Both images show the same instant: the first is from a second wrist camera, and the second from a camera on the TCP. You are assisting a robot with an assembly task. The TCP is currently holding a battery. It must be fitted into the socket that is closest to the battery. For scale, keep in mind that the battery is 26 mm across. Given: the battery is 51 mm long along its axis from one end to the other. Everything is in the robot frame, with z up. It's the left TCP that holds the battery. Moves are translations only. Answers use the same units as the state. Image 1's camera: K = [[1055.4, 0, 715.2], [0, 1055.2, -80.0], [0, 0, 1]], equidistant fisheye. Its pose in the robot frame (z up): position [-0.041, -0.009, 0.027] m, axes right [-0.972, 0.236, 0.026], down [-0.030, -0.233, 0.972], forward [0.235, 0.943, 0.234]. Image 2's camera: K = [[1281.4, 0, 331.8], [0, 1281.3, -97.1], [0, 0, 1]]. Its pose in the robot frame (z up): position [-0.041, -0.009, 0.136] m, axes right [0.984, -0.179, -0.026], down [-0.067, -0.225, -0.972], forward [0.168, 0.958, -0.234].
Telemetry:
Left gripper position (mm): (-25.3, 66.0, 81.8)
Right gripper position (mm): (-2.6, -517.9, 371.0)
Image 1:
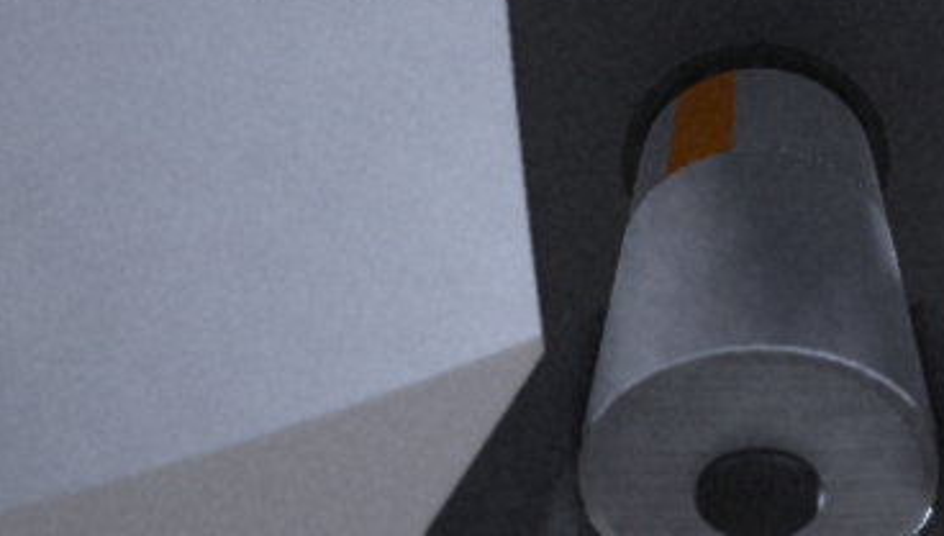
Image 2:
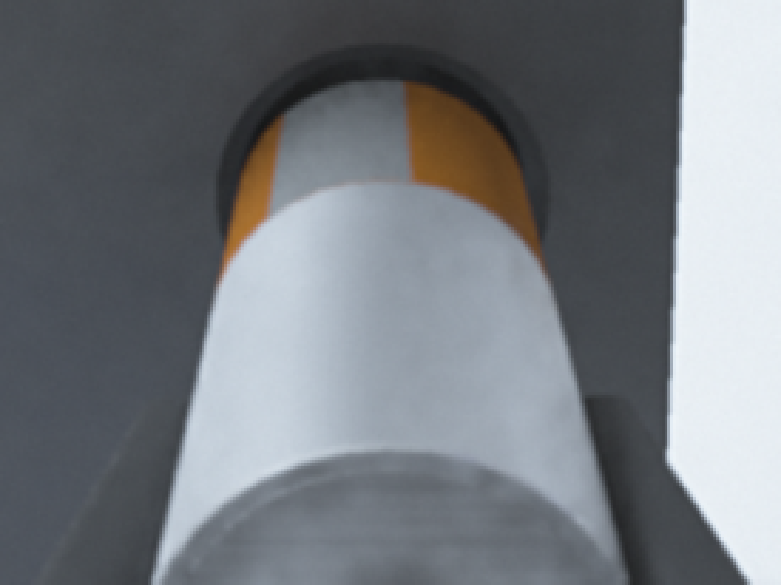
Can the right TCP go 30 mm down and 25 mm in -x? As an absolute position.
(-27.6, -517.9, 341.0)
